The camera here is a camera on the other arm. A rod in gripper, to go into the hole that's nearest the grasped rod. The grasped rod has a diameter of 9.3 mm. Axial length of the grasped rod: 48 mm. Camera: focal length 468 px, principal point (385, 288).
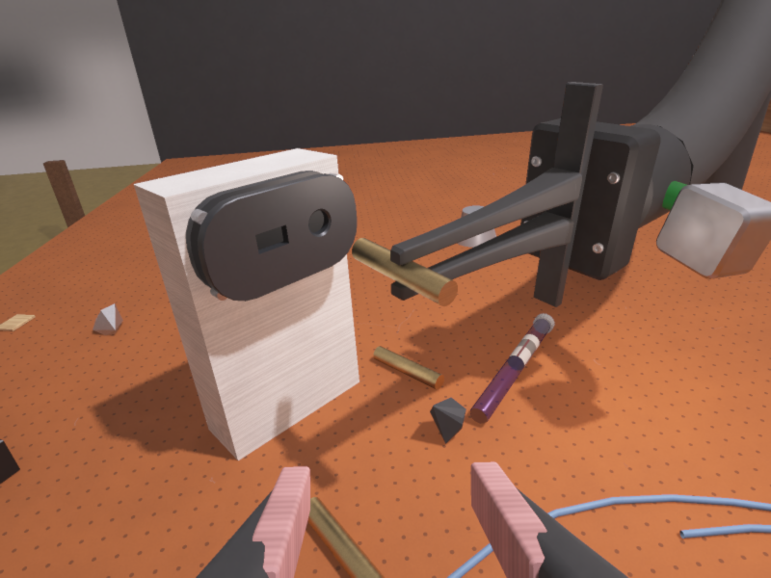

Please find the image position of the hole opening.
(320, 222)
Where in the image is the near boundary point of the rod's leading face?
(352, 246)
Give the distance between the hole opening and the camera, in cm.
21.0 cm
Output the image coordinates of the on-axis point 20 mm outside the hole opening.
(349, 232)
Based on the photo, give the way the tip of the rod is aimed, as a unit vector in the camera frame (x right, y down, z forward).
[-0.64, -0.37, 0.68]
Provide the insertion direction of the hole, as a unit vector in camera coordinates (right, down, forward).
[-0.70, -0.30, 0.65]
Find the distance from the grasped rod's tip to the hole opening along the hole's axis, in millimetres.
28.9
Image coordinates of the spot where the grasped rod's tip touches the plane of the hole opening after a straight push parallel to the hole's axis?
(317, 233)
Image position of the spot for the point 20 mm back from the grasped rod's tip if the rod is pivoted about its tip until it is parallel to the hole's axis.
(396, 261)
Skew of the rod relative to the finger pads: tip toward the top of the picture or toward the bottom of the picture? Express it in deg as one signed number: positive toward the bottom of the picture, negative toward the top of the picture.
0
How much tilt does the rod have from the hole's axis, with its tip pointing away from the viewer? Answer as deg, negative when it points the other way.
3
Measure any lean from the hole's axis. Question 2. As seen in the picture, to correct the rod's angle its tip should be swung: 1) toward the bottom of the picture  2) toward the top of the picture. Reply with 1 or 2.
1
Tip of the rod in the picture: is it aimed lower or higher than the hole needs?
higher
